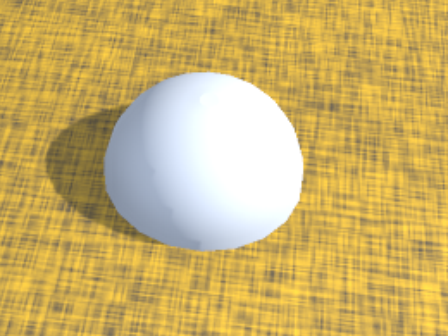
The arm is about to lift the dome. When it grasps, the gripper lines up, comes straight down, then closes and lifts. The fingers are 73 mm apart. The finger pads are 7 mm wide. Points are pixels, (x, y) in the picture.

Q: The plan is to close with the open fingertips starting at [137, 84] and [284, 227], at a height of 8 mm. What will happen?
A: It's held firmly, and lifts cleanly.
